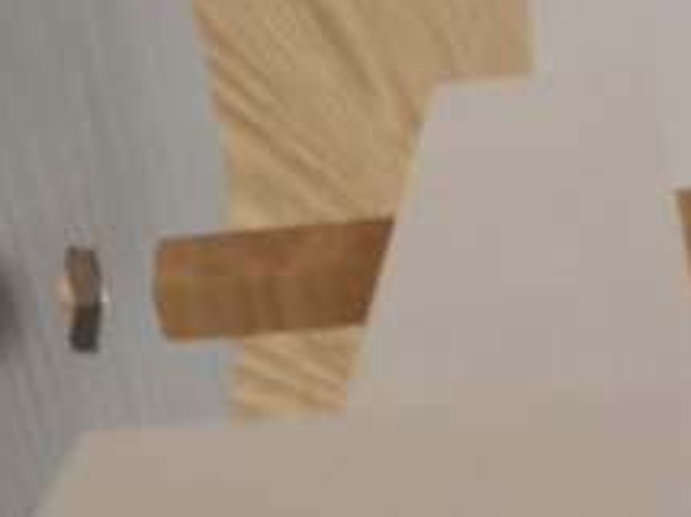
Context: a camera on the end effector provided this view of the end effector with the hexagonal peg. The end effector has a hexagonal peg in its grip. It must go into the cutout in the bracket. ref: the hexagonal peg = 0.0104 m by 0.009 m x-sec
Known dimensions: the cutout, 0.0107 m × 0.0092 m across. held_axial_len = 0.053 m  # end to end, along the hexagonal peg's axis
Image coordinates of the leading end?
[169, 291]
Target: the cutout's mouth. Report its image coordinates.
[84, 299]
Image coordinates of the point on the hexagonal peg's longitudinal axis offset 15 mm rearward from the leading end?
[335, 276]
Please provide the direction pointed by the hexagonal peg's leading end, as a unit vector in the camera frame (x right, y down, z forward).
[-0.99, 0.09, 0.08]
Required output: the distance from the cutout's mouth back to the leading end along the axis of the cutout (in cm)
0.78 cm
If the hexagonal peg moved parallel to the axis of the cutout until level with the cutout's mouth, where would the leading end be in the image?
[84, 299]
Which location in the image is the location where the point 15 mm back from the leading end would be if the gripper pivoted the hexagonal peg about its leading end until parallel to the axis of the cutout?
[335, 276]
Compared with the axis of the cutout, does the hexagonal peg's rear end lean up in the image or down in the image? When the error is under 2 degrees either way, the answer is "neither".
neither
